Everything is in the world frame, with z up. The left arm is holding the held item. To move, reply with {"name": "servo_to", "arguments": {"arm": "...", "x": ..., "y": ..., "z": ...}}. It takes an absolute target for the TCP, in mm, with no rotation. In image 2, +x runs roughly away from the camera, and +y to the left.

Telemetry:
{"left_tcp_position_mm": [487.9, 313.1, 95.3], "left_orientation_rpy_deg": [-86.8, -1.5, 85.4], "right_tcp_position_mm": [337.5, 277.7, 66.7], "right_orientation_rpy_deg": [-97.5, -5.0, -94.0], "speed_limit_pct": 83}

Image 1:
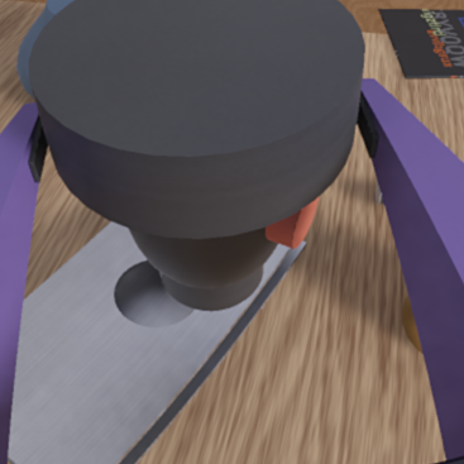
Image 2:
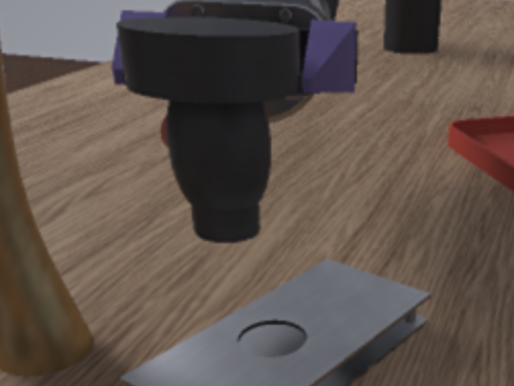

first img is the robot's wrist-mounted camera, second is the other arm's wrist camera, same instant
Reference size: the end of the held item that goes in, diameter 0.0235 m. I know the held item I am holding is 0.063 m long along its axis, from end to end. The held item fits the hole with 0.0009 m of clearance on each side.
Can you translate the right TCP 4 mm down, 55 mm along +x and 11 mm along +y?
{"name": "servo_to", "arguments": {"arm": "right", "x": 392.5, "y": 288.7, "z": 62.7}}
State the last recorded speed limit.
83%
